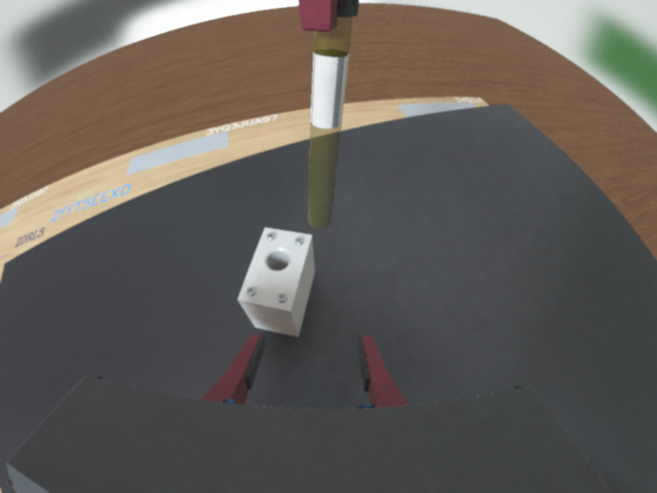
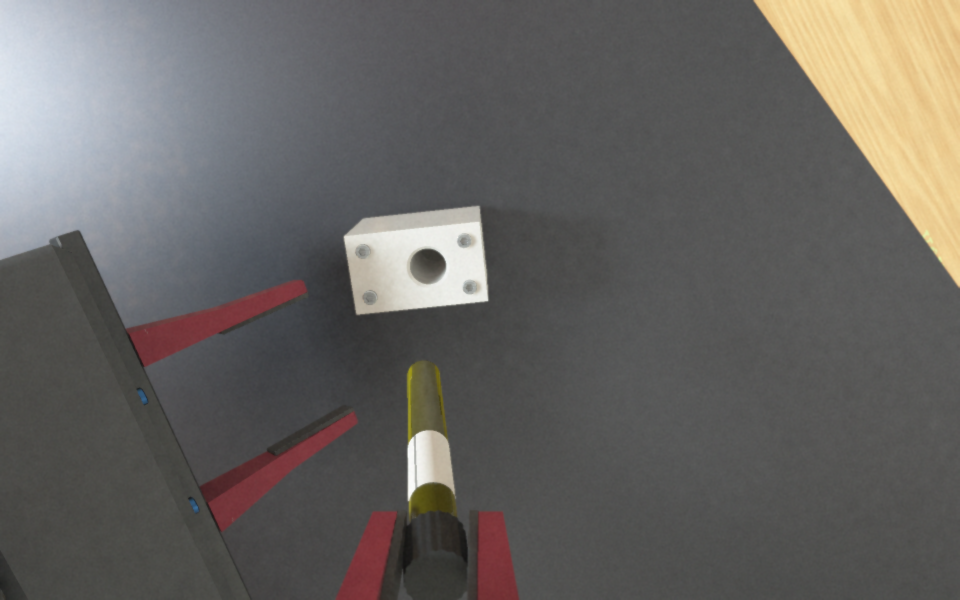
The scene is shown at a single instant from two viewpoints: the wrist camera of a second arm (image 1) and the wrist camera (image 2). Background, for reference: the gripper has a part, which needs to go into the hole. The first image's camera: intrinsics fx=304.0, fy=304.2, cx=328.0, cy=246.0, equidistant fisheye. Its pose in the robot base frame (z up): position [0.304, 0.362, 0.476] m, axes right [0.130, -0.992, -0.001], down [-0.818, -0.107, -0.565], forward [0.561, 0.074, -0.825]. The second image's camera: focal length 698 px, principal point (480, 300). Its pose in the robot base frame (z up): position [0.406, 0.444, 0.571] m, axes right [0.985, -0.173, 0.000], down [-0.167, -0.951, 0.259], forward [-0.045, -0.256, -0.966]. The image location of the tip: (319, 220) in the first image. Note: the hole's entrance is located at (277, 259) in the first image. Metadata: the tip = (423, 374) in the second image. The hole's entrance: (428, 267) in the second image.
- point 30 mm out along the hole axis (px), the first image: (268, 222)
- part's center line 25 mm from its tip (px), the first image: (322, 168)
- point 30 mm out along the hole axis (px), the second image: (420, 289)
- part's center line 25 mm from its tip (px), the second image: (426, 413)
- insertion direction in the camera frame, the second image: [0.00, -0.26, 0.97]
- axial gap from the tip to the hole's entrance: 37.9 mm
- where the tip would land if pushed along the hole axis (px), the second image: (432, 333)
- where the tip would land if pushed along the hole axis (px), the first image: (321, 269)
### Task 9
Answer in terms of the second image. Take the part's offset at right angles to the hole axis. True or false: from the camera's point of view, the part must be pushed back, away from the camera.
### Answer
False
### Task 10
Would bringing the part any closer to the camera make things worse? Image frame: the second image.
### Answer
No
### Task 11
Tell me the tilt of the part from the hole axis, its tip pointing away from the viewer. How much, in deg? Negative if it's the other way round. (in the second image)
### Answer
-1
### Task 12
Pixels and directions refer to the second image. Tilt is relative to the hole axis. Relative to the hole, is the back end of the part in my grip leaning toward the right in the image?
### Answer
Yes
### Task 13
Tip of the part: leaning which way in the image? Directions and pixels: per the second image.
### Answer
Left
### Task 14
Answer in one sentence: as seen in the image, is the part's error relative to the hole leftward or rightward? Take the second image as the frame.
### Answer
Its error is rightward.
